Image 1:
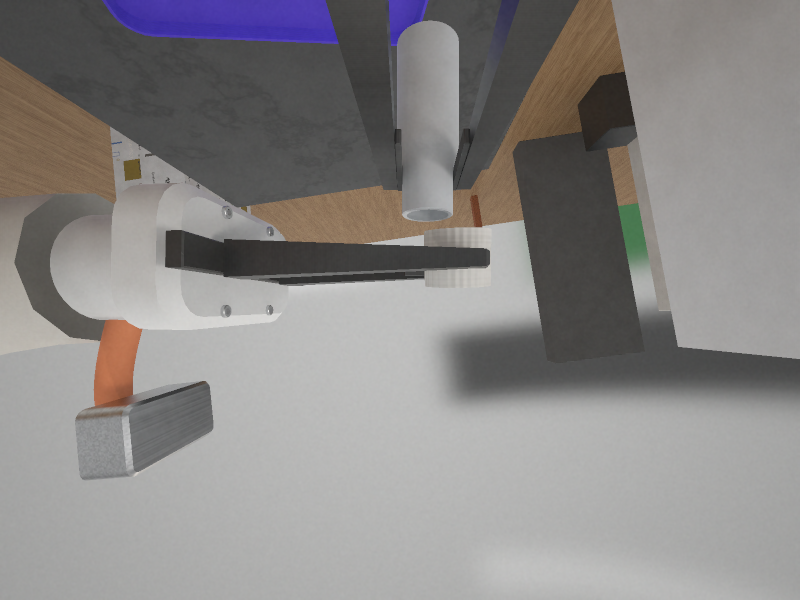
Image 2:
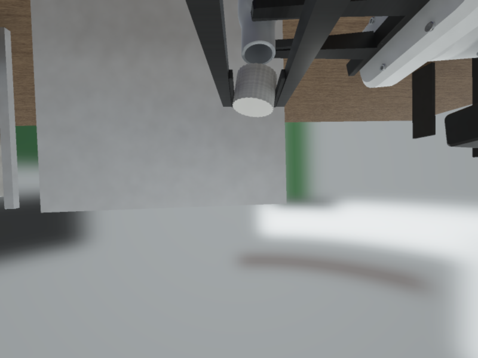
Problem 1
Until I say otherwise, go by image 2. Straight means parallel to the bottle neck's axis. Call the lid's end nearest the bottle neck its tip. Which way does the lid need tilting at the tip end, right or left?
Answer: Left

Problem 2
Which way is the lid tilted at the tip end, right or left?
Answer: Right

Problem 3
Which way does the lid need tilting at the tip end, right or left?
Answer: Left

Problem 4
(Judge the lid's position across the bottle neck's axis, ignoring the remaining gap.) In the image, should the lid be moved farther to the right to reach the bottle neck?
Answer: Yes

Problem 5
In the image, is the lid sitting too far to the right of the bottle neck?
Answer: No

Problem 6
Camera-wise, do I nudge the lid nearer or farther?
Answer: nearer
